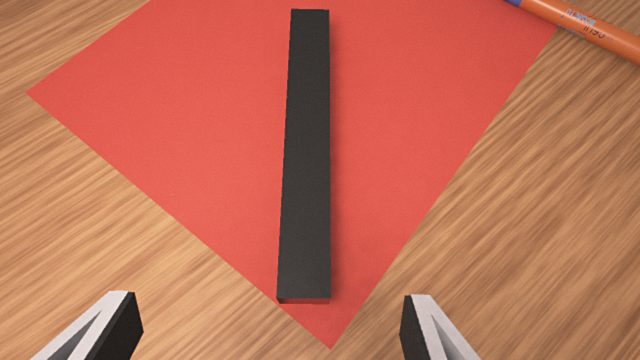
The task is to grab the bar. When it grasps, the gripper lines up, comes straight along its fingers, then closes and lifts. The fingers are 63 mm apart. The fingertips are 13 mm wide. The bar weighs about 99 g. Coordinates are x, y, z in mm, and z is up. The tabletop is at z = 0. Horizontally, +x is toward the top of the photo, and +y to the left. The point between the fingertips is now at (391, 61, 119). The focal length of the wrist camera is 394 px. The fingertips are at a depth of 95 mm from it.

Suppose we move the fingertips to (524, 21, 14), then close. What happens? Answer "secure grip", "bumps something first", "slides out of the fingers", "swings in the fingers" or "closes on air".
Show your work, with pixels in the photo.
Open fingertips: (312, 107) and (413, 109)
Their height above the table: 14 mm
Way in: a finger hits the bar at (309, 126).
Answer: bumps something first
